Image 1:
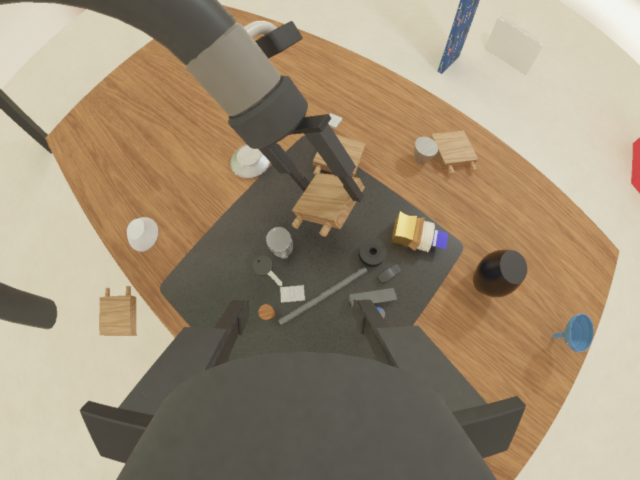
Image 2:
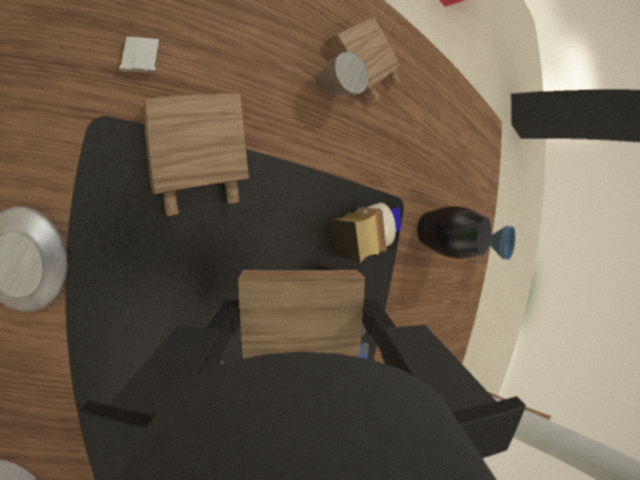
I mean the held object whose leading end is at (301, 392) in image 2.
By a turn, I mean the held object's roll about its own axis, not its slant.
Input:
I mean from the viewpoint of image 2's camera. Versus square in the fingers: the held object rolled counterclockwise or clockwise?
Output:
counterclockwise

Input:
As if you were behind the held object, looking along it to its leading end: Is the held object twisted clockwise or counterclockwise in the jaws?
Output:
counterclockwise

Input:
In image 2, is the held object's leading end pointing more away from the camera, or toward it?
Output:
away
